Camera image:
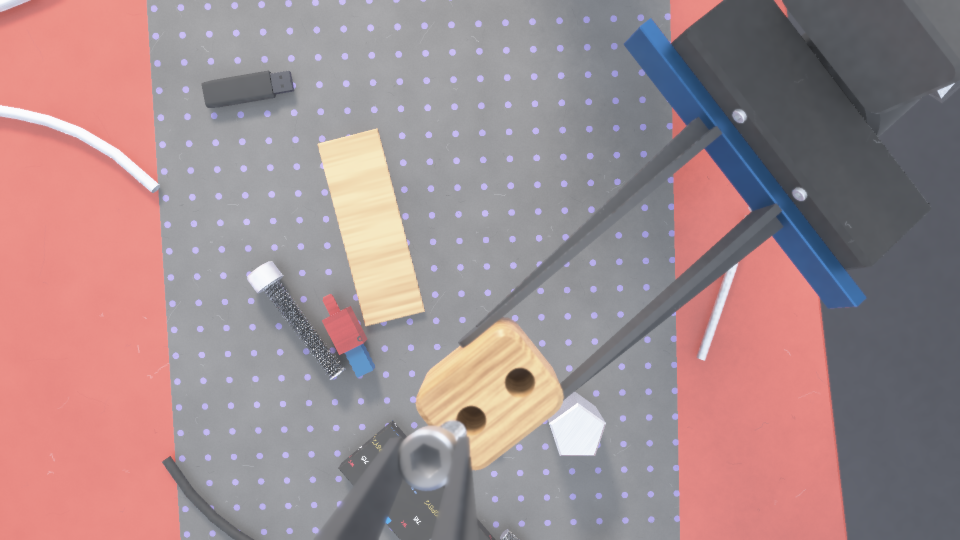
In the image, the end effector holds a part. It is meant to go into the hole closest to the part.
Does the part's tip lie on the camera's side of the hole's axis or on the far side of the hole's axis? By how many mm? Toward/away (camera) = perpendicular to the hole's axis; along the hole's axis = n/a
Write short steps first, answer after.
Tip at (452, 435), hole at (471, 420)
Gap along the axis ≈ 24.9 mm
Pushed straight in, it lands at (457, 409)
Its miss has a component of 8.9 px towards the camera
Scale that way ≈ 3.27 px/mm
Offset = 8.9 / 3.27 = 2.7 mm
So: 2.7 mm to the camera's side
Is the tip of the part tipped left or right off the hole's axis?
right
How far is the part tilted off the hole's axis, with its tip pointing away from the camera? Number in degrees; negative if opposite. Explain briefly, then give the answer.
Tip at (452, 435)
30 mm back along its center line: (433, 453)
If it were straight, that would be at (444, 476)
The difference has a component of 21.1 px towards the camera
At about 4.42 px/mm, that's 21.1 / 4.42 = 4.8 mm
Its rear end leans asin(4.8 / 30) = 9° that way, so its tip points away from the camera
So: 9
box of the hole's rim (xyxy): [456, 405, 486, 435]
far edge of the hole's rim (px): (468, 435)
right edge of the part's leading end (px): (466, 437)
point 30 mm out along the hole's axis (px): (467, 454)
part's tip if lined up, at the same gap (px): (468, 447)
